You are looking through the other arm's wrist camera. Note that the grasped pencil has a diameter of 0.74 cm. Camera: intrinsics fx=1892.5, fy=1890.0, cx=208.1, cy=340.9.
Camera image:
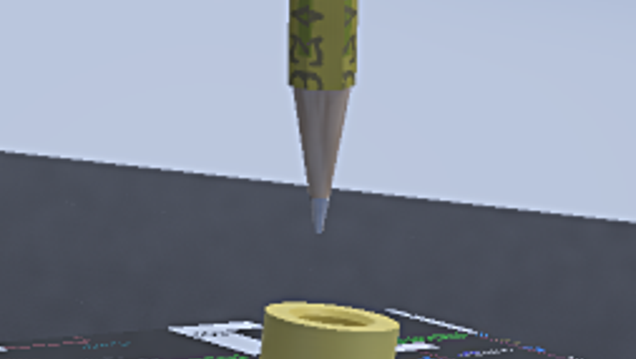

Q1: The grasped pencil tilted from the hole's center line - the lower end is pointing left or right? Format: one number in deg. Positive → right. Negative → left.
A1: 6
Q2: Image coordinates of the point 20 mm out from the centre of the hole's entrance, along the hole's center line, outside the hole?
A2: (354, 139)
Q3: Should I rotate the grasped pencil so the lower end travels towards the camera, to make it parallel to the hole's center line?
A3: yes
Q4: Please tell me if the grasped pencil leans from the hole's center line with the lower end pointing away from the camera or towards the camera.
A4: away
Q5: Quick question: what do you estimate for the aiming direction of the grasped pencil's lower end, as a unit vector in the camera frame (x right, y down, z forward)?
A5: [0.00, 0.96, 0.28]
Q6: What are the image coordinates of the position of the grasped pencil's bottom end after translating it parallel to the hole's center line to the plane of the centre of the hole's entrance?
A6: (308, 317)
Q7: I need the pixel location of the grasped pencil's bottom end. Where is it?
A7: (318, 232)
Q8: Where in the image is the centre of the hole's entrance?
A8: (332, 316)
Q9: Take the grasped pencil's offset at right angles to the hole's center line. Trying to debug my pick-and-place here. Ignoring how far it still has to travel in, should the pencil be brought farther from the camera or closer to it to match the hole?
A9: Farther
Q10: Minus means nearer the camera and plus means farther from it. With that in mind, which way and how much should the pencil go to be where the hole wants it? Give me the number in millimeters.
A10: +2.6 mm
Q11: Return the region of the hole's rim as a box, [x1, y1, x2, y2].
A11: [295, 308, 369, 324]
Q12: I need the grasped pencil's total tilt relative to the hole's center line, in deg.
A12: 8
